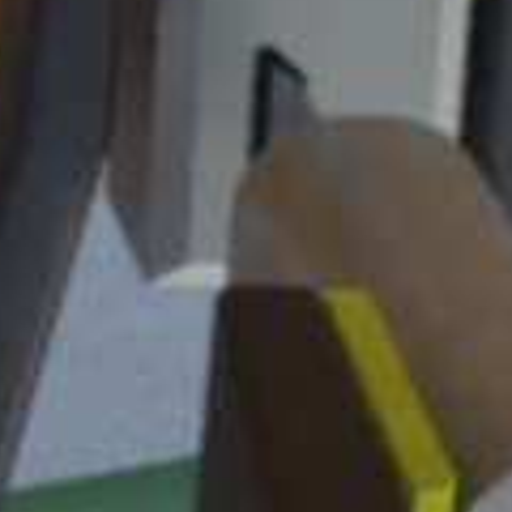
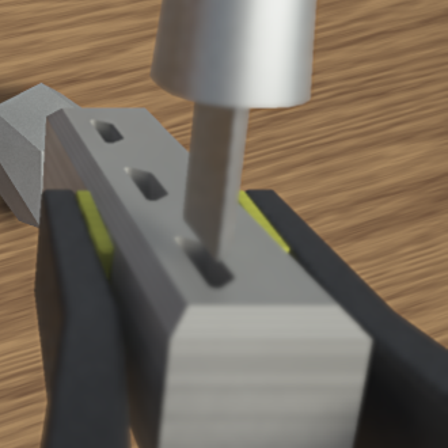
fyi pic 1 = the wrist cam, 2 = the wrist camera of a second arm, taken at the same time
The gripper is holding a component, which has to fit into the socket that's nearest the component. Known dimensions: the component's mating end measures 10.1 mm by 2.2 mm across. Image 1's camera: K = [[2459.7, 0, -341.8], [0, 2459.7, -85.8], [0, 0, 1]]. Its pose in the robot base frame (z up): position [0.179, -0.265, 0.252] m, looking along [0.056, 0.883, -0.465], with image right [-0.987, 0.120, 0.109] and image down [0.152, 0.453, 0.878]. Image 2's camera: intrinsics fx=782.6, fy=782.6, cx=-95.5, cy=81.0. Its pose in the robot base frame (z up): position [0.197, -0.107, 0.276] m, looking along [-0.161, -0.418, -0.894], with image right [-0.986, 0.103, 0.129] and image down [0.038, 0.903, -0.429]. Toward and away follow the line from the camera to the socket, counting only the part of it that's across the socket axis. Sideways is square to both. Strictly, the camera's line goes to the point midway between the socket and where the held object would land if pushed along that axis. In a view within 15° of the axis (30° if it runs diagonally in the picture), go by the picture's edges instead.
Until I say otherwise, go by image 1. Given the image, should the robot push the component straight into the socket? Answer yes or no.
Yes. It's lined up and straight, so push it straight in.
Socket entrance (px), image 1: [277, 132]
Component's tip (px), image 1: [286, 145]
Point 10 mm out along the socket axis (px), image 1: [315, 188]
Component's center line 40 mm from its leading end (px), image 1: [485, 436]
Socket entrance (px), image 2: [206, 261]
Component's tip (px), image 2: [208, 239]
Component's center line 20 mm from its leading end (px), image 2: [230, 54]
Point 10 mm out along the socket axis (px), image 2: [216, 173]
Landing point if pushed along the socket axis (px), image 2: [206, 261]
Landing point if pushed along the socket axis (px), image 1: [277, 132]
